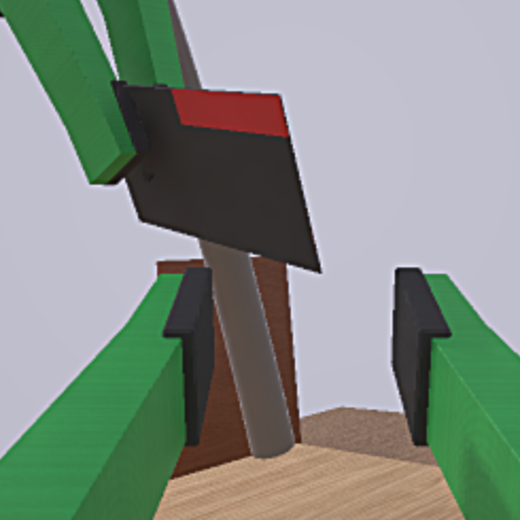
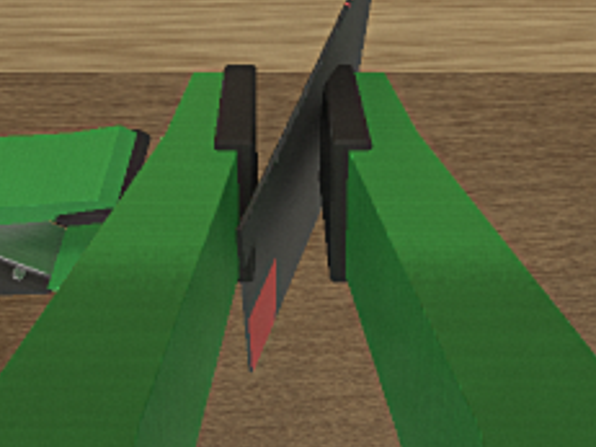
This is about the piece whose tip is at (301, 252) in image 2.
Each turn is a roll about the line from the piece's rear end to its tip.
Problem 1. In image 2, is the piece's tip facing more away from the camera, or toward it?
away
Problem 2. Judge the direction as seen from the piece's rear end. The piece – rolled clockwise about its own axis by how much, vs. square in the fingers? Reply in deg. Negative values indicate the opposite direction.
+25
